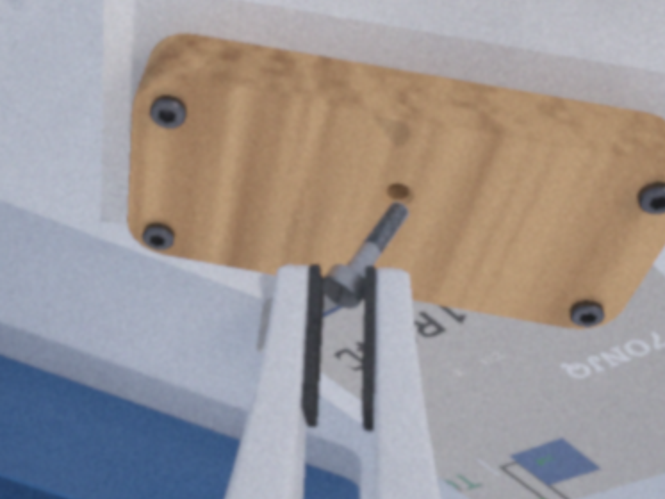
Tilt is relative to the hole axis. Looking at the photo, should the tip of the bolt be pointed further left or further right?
It should be pointed further left.
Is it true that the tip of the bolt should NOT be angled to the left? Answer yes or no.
no
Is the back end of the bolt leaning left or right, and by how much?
Left, 27.3°
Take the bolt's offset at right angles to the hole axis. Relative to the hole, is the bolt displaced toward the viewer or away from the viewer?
Toward the viewer
